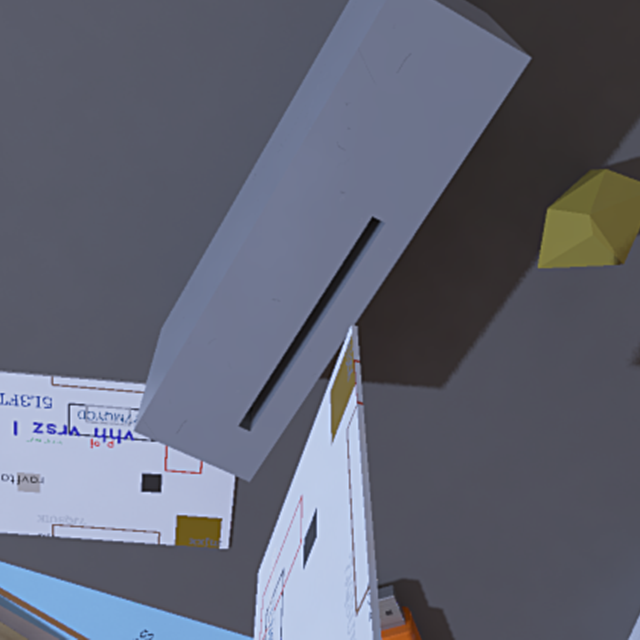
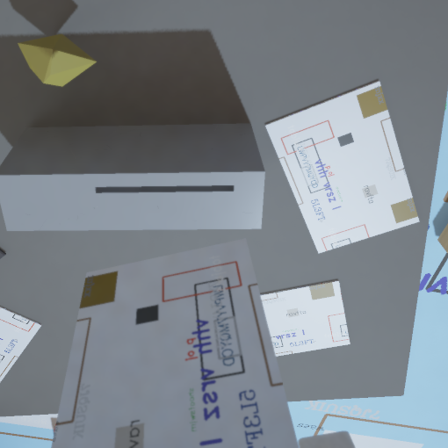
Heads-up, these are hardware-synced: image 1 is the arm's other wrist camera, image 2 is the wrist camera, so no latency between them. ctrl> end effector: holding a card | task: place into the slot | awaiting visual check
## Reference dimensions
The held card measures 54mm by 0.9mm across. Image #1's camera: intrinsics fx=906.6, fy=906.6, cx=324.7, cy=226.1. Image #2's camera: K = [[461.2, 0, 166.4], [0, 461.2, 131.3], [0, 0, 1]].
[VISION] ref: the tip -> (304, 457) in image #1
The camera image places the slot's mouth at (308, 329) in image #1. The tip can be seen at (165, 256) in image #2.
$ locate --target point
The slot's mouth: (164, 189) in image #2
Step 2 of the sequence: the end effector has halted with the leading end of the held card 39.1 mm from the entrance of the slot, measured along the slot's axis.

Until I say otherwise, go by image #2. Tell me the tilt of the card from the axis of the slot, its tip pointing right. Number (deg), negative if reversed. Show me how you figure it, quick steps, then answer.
Tip at (165, 256)
50 mm back along its center line: (166, 404)
If it were straight, that would be at (157, 405)
The difference has a component of 9.5 px right
At about 4.33 px/mm, that's 9.5 / 4.33 = 2.2 mm
Its back end leans asin(2.2 / 50) = 3° that way, so its tip points left
Answer: -3

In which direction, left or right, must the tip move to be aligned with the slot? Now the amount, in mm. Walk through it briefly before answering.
Tip at (165, 256), slot at (164, 189)
Gap along the axis ≈ 39.1 mm
Pushed straight in, it lands at (168, 189)
Its miss has a component of 4.5 px right
Scale that way ≈ 2.48 px/mm
Offset = 4.5 / 2.48 = 1.8 mm
Answer: left, 1.8 mm

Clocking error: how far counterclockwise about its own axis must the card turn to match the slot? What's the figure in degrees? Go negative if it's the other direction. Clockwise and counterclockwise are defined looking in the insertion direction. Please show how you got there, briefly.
Across its tip, its midline runs from (91, 272) to (241, 239)
Matched to the slot, that would run from (87, 259) to (243, 253)
So it's rolled about 13° counterclockwise
Answer: -13

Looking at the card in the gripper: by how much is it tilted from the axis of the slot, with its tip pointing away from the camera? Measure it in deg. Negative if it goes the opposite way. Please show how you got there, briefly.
Tip at (165, 256)
50 mm back along its center line: (166, 404)
If it were straight, that would be at (157, 405)
The difference has a component of 1.8 px toward the camera
At about 2.7 px/mm, that's 1.8 / 2.7 = 0.7 mm
Its back end leans asin(0.7 / 50) = 1° that way, so its tip points away from the camera
Answer: 1
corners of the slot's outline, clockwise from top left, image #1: (372, 216), (385, 222), (250, 431), (237, 426)
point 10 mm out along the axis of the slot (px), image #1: (308, 355)
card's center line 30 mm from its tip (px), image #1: (301, 605)
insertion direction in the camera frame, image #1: [-0.02, -0.40, 0.92]
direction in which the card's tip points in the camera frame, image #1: [-0.01, -0.44, 0.90]
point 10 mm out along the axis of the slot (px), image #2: (163, 203)
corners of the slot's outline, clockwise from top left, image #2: (95, 187), (234, 185), (233, 191), (95, 193)
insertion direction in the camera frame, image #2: [0.03, -0.45, 0.89]
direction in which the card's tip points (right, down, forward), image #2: [-0.01, -0.44, 0.90]
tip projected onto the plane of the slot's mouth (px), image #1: (303, 336)

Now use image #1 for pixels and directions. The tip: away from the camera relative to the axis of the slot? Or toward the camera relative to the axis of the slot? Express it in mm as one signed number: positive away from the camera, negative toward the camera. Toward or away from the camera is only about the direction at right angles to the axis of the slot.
1.6

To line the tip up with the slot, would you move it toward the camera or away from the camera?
toward
